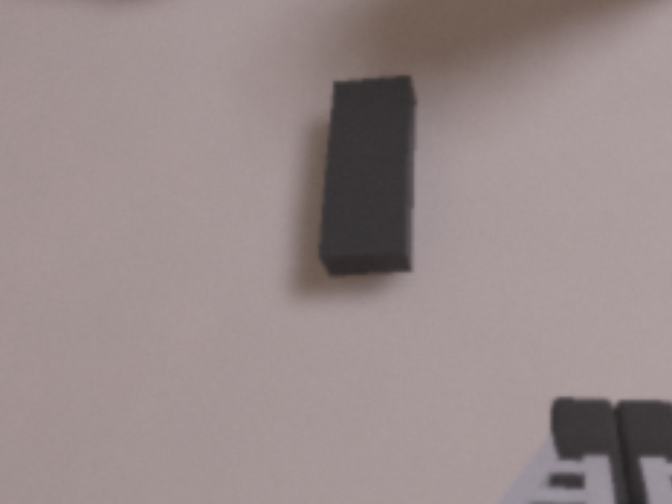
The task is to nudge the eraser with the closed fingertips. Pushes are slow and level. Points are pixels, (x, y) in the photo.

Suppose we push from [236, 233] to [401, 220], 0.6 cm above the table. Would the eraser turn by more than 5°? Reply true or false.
true
